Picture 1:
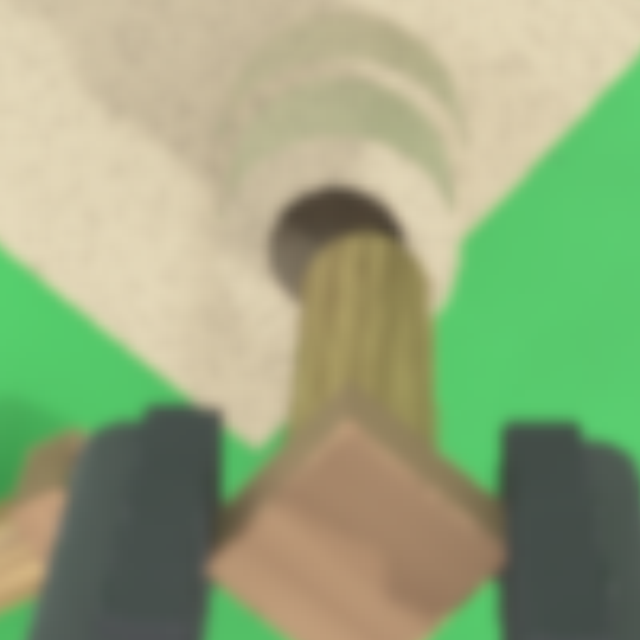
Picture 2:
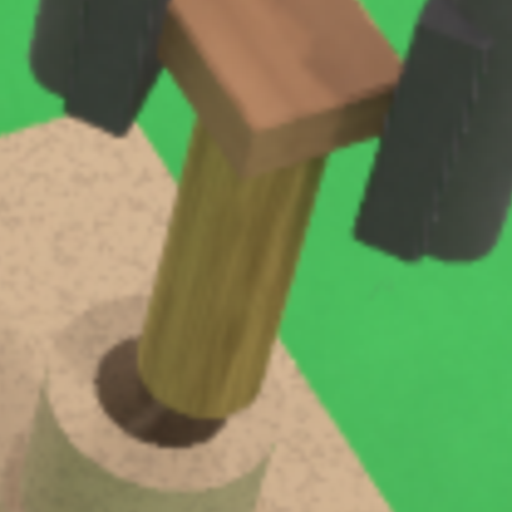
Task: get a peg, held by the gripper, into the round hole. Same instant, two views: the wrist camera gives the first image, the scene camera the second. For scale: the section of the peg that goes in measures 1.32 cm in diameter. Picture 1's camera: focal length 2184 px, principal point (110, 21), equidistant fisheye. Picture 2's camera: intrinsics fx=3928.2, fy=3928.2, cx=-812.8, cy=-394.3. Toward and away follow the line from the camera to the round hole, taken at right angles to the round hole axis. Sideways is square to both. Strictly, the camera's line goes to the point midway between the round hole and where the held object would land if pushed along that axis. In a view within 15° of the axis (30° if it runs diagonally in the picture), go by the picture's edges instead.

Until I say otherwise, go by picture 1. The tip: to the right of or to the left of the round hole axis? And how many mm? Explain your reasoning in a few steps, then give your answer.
Tip at (367, 290), round hole at (337, 251)
Gap along the axis ≈ 7.2 mm
Pushed straight in, it lands at (367, 263)
Its miss has a component of 30.7 px to the right
Scale that way ≈ 9.6 px/mm
Offset = 30.7 / 9.6 = 3.2 mm
So: 3.2 mm right
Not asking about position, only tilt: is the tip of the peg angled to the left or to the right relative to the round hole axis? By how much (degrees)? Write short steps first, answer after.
Tip at (367, 290)
50 mm back along its center line: (358, 527)
If it were straight, that would be at (361, 529)
The difference has a component of 3.7 px to the left
At about 12.48 px/mm, that's 3.7 / 12.48 = 0.3 mm
Its tail end leans asin(0.3 / 50) = 0° that way
So: 0°
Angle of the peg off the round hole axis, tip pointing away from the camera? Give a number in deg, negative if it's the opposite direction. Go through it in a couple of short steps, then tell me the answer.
If it were straight, the peg would be seen about 23° from end-on
It's seen about 23° from end-on
Its tail end leans 23 - 23 = 0°
So: 0
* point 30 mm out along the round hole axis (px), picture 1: (330, 371)
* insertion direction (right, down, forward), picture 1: [0.12, -0.27, 0.96]
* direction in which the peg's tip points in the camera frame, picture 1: [0.12, -0.27, 0.96]
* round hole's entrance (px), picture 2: (163, 390)
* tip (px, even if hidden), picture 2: (198, 374)
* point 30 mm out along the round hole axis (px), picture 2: (208, 223)
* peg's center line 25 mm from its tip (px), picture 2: (236, 231)
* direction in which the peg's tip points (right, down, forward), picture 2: [0.02, 0.72, 0.70]
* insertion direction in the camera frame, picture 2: [0.02, 0.71, 0.70]
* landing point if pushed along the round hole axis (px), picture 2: (187, 412)
